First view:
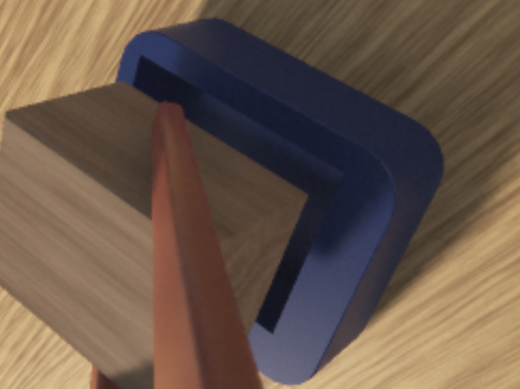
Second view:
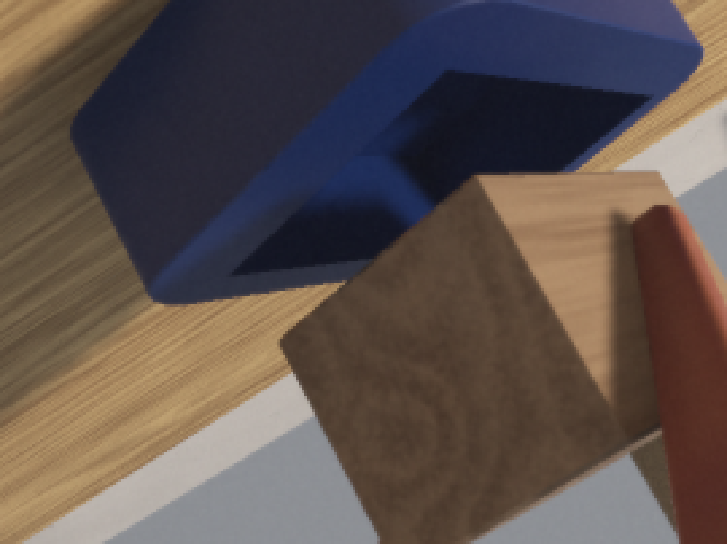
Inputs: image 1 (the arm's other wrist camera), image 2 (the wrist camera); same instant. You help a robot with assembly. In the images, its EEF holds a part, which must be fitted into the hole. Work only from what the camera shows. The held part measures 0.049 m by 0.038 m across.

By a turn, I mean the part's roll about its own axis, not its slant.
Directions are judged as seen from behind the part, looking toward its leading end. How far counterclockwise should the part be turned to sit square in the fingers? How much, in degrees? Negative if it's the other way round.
-1

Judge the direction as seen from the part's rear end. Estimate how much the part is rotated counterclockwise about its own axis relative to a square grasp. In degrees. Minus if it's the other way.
1

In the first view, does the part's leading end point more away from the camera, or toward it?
away

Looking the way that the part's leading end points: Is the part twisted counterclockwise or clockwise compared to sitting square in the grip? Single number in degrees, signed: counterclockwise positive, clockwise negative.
1

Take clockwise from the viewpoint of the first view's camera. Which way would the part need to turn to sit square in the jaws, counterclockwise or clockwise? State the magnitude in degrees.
1° clockwise
